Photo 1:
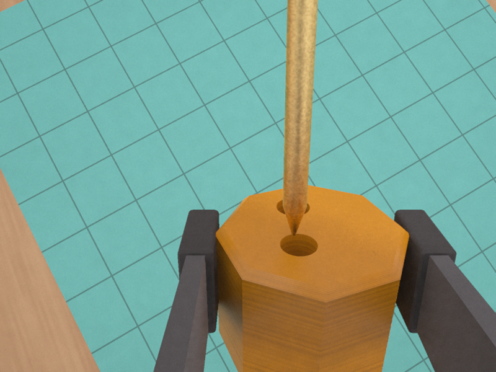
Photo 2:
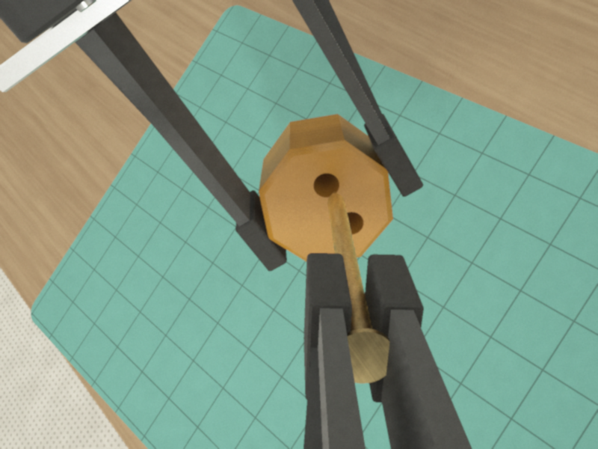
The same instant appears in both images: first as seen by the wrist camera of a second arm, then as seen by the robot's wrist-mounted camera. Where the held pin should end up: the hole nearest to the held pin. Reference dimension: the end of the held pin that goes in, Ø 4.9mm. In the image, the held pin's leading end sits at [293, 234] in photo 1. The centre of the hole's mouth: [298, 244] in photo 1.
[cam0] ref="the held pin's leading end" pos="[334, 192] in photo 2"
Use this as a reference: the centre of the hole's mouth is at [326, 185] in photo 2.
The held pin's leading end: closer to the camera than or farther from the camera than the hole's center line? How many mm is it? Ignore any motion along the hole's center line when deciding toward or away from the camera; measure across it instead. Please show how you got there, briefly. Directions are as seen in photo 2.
Photo 2: tip at [334, 192], hole at [326, 185]
Photo 1: tip at [293, 234], hole at [298, 244]
Let g be the gap along the axis, d the offset away from photo 2's camera, and s the offset to the right in photo 2
s ≈ 2.0 mm
In photo 2 it looks 2.5 mm out along the axis: 0.37 g + 0.93 d - 0.01 s = 2.5
In photo 1 it looks 2.0 mm out along the axis: 0.81 g + 0.57 d + 0.16 s = 2.0
Solving: g = 0.2 mm, d = 2.6 mm
Answer: Farther, 2.6 mm
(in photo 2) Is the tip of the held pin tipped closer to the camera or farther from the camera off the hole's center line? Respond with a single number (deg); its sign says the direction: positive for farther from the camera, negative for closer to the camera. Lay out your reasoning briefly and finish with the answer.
If it were straight, the held pin would be seen about 23° from end-on
It's seen about 21° from end-on
Its back end leans 23 - 21 = 2° closer to the camera, so its tip points farther from the camera
Answer: 2
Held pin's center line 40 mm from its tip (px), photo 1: [300, 43]
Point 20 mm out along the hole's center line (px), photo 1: [304, 156]
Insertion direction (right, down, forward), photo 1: [0.00, 0.87, 0.49]
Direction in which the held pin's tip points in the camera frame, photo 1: [0.02, 0.86, 0.51]
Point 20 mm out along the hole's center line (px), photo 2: [330, 213]
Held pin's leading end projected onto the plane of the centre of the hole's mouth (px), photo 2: [334, 192]
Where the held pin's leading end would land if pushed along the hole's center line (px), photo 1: [293, 235]
